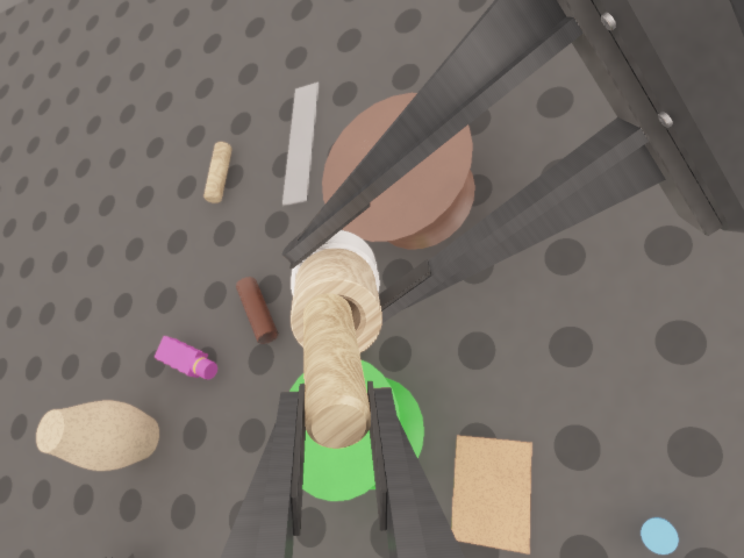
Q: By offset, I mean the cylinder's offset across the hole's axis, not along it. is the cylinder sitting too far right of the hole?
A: no

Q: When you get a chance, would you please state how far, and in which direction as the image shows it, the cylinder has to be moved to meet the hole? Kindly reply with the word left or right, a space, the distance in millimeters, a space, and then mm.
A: right 3.0 mm

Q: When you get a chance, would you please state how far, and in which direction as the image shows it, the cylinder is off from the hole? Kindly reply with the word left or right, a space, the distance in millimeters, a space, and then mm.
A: left 3.0 mm

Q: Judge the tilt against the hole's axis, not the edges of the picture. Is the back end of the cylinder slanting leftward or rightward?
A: It slants rightward.

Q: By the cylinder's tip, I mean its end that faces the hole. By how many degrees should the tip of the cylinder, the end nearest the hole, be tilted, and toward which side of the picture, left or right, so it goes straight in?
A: 3° to the right

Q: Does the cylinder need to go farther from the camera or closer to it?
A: Farther from the camera, by 3.3 mm.
